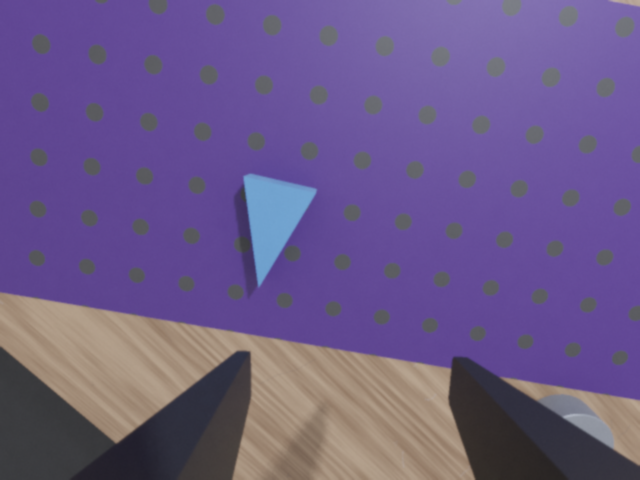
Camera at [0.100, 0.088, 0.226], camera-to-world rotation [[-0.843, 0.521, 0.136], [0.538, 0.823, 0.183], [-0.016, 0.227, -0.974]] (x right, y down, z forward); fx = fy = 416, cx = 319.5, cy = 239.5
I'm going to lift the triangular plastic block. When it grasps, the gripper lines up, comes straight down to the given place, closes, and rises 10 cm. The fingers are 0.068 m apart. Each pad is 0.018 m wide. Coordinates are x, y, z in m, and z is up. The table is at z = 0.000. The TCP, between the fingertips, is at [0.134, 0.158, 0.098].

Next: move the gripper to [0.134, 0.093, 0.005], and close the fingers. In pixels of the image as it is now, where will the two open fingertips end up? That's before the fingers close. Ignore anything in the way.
[213, 185] and [341, 188]

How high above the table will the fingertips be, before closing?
0.005 m

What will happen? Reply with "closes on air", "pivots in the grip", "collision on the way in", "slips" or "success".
success
